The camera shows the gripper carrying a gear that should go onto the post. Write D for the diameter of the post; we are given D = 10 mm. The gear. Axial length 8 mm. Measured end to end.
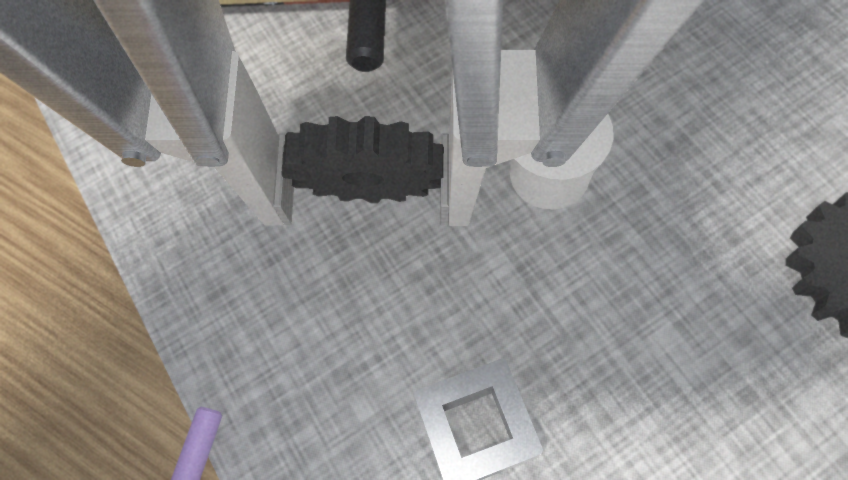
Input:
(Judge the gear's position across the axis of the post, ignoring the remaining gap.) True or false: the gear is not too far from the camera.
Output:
False
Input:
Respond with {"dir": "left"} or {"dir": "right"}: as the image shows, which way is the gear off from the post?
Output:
{"dir": "right"}
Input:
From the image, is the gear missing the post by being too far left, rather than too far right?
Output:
No
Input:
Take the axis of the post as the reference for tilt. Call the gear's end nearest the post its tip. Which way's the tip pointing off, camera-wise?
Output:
Toward the camera.
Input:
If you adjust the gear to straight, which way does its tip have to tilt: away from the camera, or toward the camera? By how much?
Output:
Away from the camera, 8 degrees
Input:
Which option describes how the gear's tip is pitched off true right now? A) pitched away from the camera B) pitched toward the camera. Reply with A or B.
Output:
B
